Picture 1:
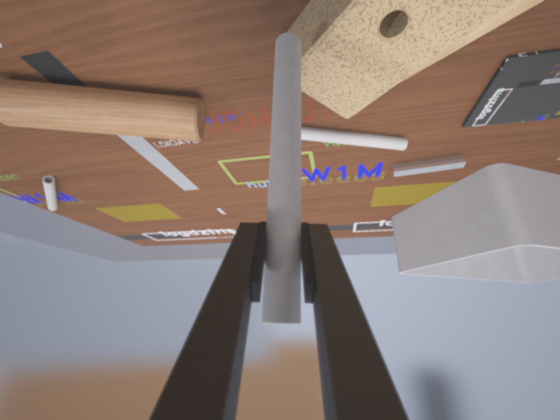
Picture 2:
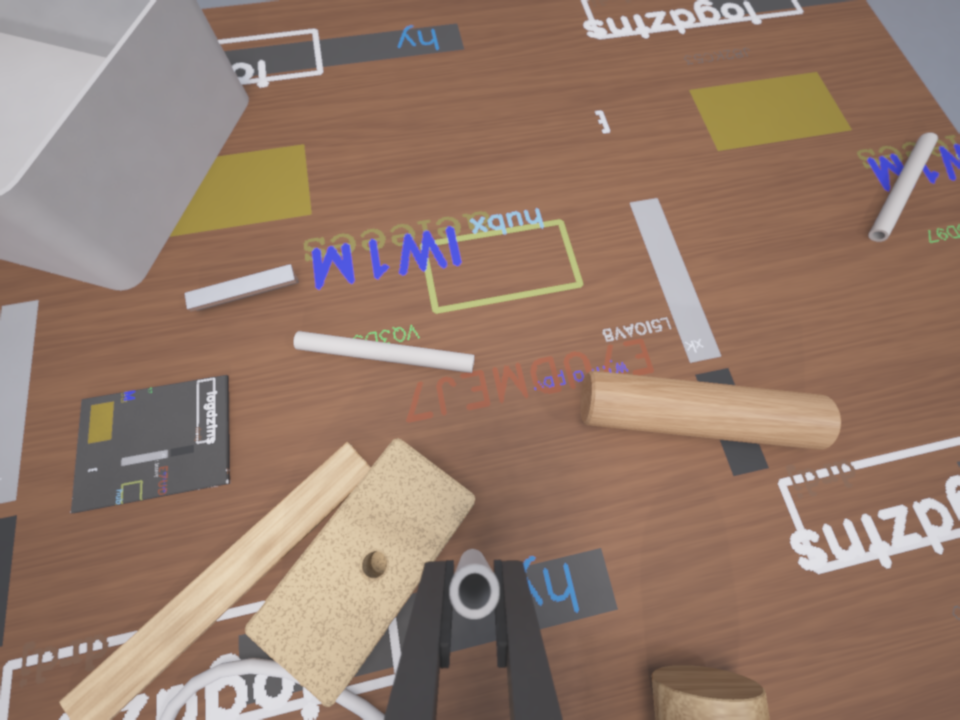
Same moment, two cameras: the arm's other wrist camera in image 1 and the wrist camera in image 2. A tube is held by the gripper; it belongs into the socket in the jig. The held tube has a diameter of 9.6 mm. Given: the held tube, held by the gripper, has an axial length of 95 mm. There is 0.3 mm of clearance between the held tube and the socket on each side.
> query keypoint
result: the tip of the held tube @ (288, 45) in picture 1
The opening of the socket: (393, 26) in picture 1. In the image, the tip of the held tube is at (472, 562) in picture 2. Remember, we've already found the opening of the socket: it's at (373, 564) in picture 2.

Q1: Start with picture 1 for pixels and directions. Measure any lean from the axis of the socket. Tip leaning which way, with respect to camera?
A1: Toward the camera.
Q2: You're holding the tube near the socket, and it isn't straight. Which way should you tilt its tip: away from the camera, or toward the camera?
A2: away
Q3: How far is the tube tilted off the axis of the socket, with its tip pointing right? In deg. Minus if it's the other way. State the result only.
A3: 0.9
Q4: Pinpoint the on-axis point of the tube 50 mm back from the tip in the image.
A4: (285, 163)
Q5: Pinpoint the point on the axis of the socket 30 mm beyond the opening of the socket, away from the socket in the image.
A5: (406, 85)
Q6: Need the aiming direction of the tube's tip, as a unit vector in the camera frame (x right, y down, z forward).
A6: [0.02, -0.94, 0.35]
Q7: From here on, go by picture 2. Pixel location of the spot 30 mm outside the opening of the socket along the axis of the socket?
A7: (355, 573)
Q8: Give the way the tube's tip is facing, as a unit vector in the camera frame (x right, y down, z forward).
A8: [-0.04, 0.36, 0.93]
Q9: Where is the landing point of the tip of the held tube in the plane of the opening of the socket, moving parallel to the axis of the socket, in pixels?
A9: (472, 560)
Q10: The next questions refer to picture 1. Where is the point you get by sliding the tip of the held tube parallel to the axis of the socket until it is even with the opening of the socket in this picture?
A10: (288, 28)
